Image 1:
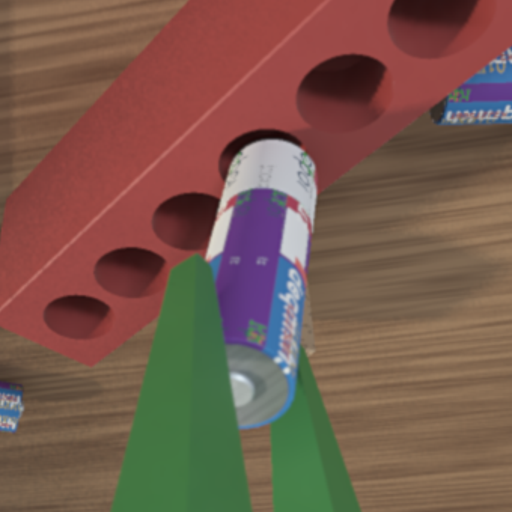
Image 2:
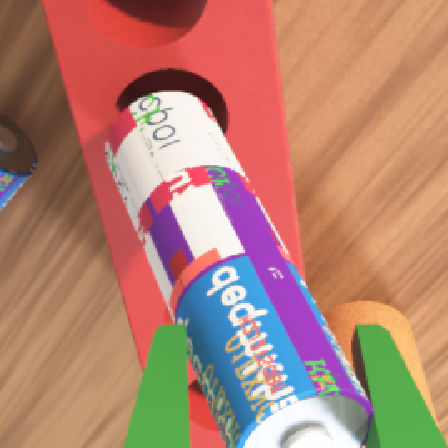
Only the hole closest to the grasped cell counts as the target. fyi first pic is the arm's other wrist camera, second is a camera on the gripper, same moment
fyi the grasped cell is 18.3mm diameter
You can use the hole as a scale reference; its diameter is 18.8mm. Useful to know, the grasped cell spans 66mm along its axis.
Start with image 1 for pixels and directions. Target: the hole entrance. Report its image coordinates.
[263, 163]
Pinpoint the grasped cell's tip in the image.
[272, 179]
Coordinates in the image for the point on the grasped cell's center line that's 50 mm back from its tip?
[245, 326]
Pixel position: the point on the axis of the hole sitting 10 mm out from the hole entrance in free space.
[265, 197]
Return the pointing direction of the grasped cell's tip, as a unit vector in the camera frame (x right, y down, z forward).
[0.20, -0.62, 0.76]
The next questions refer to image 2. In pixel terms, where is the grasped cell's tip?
[160, 140]
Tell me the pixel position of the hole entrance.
[170, 120]
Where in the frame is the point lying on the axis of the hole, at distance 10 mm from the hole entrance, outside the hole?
[169, 156]
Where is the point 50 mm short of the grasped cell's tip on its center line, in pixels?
[264, 357]
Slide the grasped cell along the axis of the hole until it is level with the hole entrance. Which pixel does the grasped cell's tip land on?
[161, 125]
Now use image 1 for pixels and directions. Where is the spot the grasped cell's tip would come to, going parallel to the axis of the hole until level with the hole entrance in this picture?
[271, 165]
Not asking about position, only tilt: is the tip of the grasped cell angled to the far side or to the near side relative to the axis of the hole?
Far side
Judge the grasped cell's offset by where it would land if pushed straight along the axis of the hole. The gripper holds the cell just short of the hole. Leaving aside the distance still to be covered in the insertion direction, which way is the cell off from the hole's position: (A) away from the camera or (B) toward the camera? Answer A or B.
A
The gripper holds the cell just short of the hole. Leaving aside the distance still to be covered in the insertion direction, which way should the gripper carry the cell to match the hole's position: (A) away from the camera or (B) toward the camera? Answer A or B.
B
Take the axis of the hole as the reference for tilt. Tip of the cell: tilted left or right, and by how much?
Right by 8°
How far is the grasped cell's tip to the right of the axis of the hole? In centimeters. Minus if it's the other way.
+0.17
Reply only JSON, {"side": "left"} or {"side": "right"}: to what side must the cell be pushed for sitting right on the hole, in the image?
{"side": "left"}
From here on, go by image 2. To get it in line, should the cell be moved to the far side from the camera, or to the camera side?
To the camera side, 1.1 mm.
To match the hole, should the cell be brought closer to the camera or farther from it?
Closer
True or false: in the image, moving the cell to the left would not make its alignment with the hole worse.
False
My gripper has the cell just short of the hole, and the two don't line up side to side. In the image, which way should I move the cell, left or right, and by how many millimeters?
Right, 1.6 mm
